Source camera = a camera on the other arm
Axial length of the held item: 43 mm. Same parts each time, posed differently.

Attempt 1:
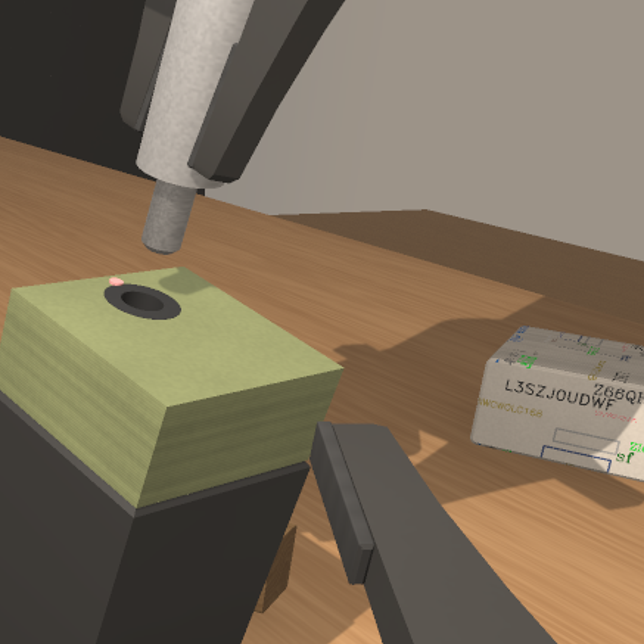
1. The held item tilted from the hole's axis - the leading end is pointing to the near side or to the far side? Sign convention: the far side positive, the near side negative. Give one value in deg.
0
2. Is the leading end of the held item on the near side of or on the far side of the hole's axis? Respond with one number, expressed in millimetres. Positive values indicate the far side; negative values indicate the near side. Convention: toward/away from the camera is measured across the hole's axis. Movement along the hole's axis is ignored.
1.5
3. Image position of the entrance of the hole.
[142, 301]

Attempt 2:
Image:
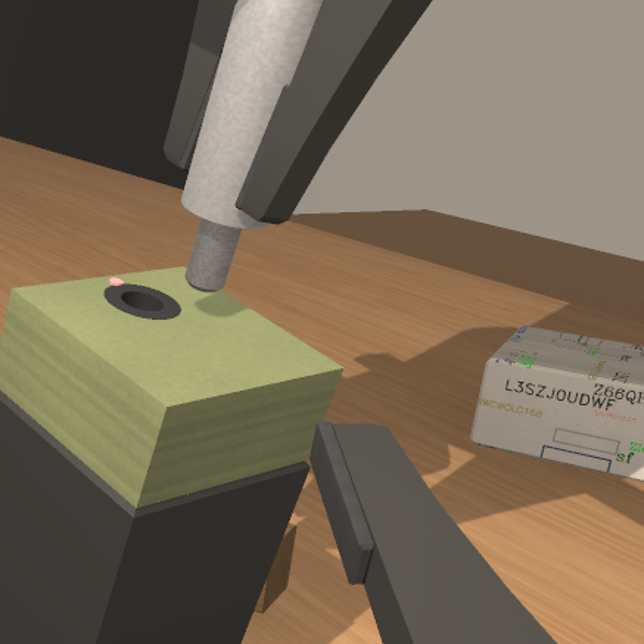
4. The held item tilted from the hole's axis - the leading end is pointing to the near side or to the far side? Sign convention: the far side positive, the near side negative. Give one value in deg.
0
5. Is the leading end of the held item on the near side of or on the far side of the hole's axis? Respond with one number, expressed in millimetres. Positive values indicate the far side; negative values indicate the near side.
-0.4
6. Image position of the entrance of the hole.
[142, 301]

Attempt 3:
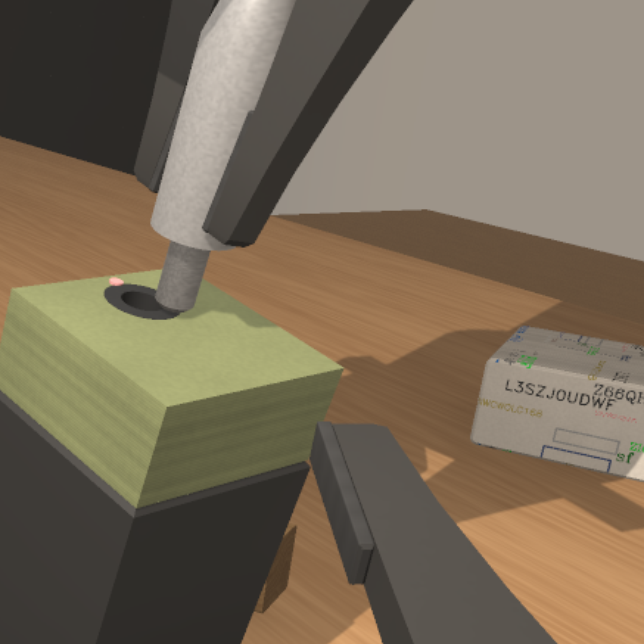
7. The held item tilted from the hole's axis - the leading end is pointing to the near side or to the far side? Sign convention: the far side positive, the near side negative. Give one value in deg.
0
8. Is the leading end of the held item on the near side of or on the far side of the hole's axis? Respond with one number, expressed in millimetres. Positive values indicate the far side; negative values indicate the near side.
-1.3
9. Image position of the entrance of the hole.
[142, 301]

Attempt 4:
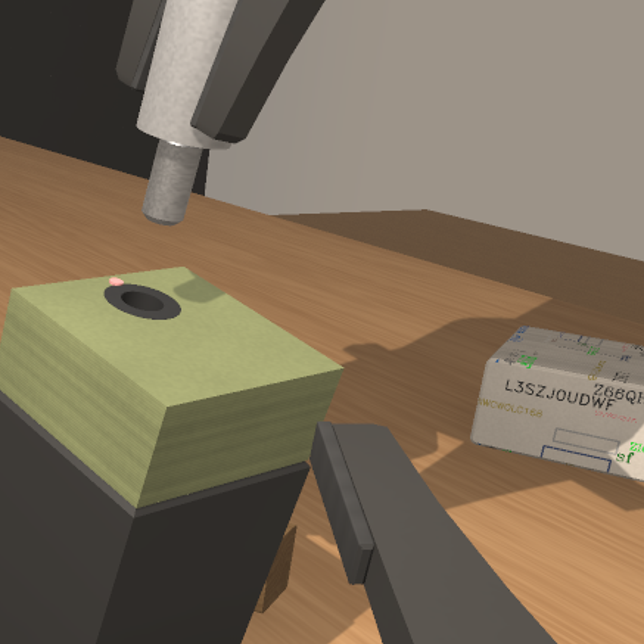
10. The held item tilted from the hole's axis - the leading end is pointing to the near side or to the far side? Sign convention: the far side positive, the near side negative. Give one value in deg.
-5
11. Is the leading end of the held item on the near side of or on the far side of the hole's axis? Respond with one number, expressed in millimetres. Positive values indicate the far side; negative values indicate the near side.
-5.9
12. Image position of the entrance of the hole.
[142, 301]
